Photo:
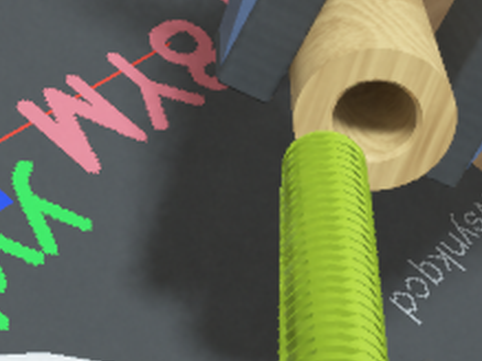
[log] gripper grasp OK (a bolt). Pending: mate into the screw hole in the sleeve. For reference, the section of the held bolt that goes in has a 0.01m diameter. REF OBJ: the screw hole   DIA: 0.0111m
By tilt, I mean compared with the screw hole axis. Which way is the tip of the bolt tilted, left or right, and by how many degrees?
Right, 2 degrees
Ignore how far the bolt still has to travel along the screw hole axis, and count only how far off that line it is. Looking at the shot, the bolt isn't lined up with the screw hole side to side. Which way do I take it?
Right
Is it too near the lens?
Yes
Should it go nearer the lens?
No
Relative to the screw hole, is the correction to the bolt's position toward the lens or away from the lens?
Away from the lens
